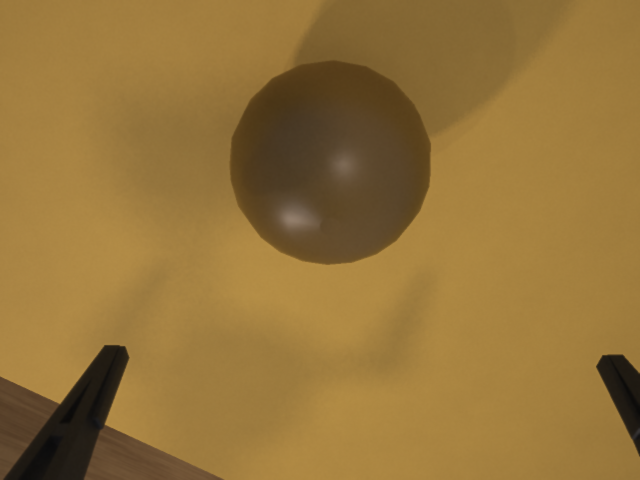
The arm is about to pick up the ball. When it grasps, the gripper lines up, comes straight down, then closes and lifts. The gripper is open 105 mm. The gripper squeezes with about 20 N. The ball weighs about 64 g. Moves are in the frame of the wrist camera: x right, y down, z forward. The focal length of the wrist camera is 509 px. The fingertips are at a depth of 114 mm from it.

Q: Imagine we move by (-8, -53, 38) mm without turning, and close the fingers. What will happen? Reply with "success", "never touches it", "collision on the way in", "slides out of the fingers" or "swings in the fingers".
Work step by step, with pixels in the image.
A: Open fingertips: (148, 144) and (501, 151)
Their height above the table: 26 mm
Way in: clear.
The fingers overlap it by 33 mm from their tips.
Width at the pads: 58 mm
Once gripped, the pads press on it about 10° from head-on.
Weight: about 64 g
Center of mass: (330, 165), 4 mm horizontally from the middle of where it's gripped
The pads can hold that.
Answer: success
